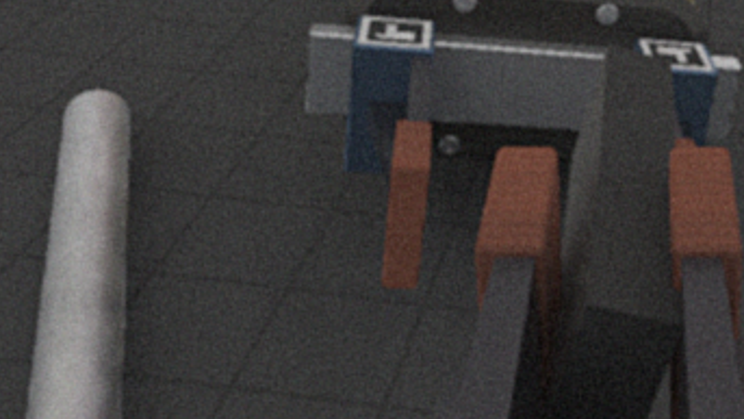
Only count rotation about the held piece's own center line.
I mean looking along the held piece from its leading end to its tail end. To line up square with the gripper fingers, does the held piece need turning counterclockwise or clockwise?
clockwise
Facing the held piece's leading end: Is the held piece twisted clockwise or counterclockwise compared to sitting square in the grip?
counterclockwise
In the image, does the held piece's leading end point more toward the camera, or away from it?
away
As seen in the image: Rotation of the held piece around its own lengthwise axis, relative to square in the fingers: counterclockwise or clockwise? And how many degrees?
16 degrees clockwise
